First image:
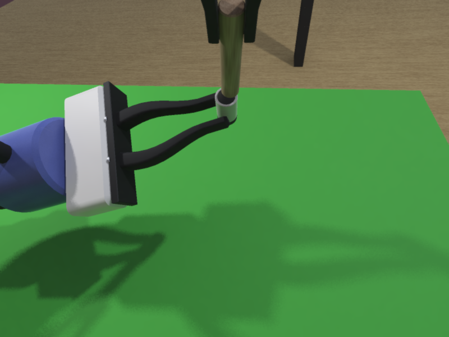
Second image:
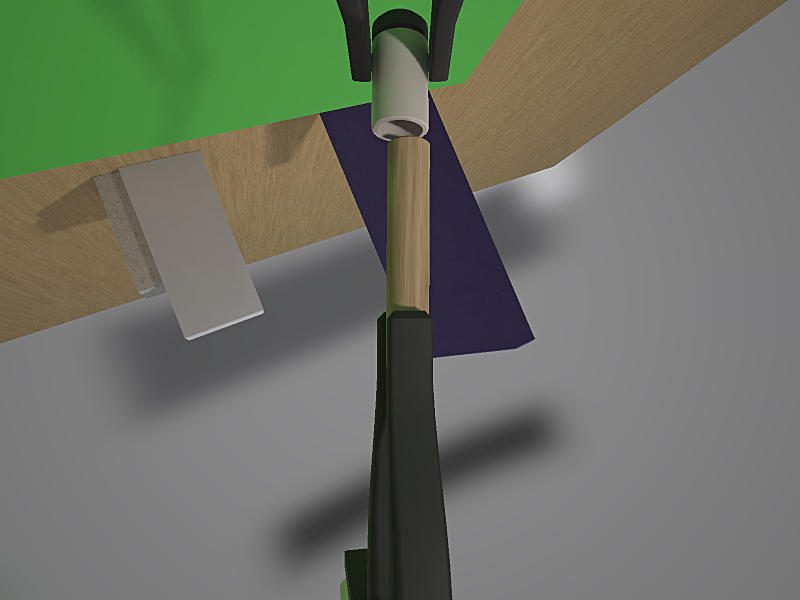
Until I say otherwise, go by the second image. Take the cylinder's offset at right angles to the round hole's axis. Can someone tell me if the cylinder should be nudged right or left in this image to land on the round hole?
It should be nudged left.
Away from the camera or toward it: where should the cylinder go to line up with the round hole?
Toward it
